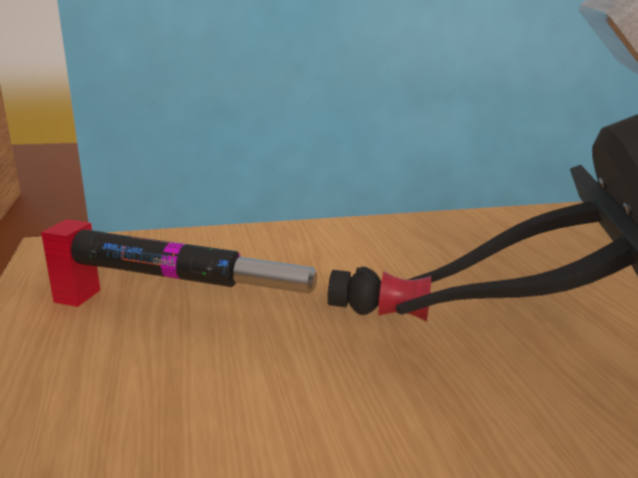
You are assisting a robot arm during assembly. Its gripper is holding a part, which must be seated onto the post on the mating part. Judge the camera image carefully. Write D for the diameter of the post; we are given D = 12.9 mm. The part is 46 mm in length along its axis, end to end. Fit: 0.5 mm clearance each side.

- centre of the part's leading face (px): (330, 287)
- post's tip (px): (314, 281)
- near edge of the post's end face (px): (312, 280)
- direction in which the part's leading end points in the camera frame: [-0.98, -0.10, 0.16]
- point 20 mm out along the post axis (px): (356, 287)
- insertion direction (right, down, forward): [-0.96, -0.13, 0.23]
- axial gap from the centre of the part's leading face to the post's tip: 7.7 mm
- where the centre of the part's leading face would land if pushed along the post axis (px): (314, 284)
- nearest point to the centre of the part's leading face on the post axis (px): (330, 283)
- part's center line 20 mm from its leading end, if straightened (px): (372, 293)
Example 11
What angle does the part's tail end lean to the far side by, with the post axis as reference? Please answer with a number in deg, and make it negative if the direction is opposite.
4
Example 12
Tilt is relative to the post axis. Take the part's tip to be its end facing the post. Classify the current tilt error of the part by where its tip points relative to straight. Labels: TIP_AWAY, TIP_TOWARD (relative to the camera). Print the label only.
TIP_TOWARD
